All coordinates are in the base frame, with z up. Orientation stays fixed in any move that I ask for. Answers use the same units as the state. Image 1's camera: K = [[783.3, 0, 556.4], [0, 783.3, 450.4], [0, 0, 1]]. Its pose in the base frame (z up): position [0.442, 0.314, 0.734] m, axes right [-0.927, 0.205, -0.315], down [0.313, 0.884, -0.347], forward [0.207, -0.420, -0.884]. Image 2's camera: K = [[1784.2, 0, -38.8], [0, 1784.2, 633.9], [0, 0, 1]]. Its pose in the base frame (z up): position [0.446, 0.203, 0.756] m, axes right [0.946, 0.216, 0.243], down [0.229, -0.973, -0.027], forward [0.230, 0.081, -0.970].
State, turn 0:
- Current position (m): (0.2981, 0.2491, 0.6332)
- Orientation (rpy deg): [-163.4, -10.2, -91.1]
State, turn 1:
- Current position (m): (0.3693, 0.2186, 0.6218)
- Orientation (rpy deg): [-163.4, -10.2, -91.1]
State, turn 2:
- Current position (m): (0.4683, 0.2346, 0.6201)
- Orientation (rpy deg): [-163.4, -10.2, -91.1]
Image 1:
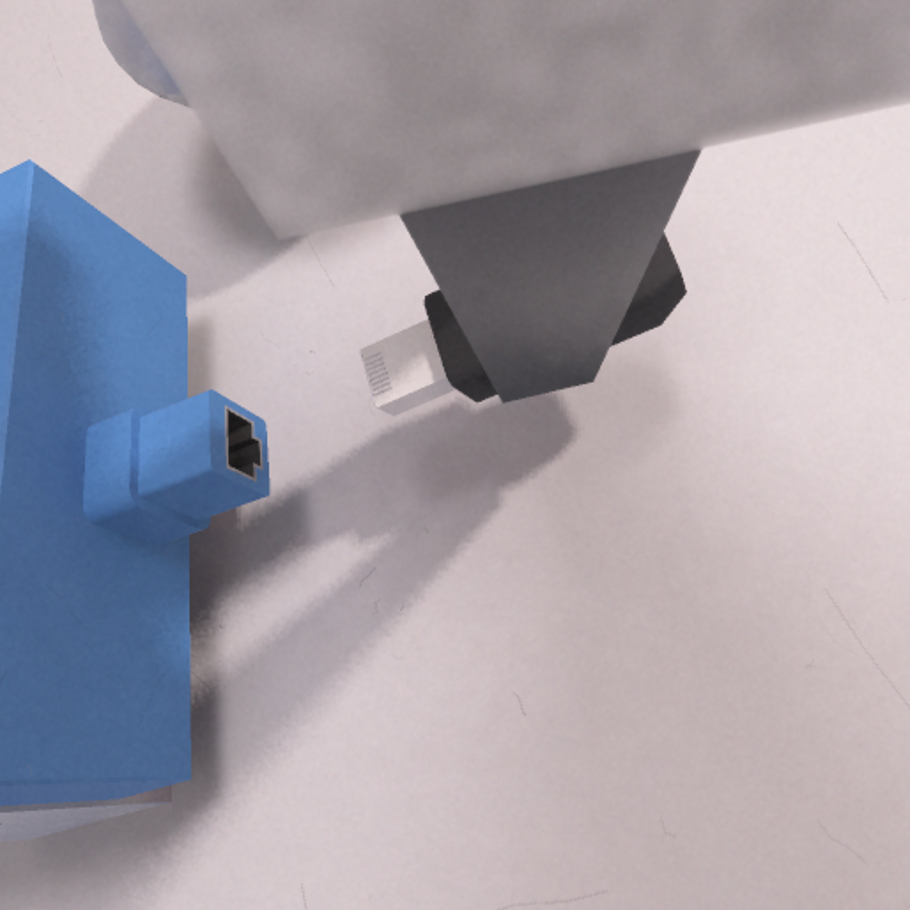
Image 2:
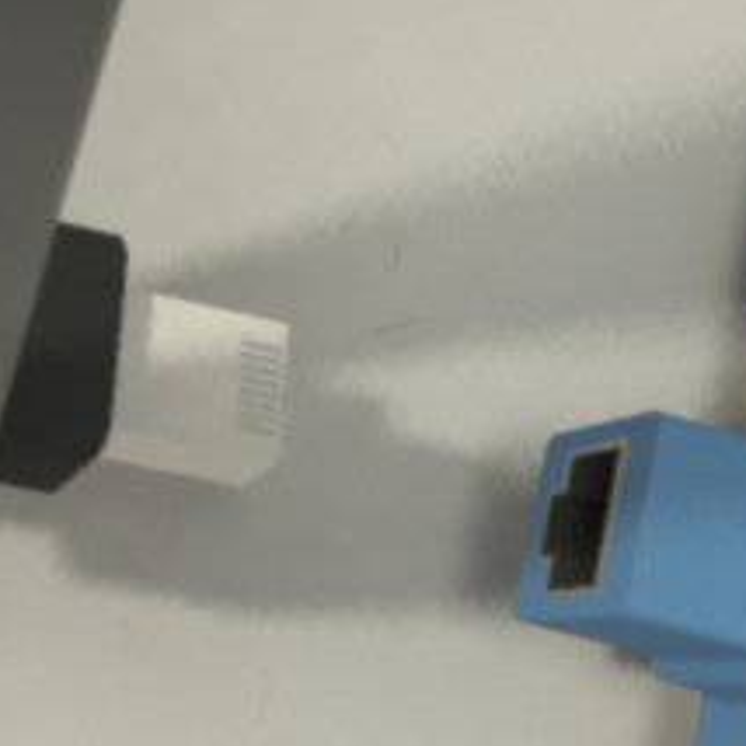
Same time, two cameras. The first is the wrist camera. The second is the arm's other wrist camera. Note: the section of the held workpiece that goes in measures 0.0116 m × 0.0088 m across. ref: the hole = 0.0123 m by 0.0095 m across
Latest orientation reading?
[-163.4, -10.2, -91.1]
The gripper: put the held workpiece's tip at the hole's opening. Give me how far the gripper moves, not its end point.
(0.0322, -0.0009, -0.0041)
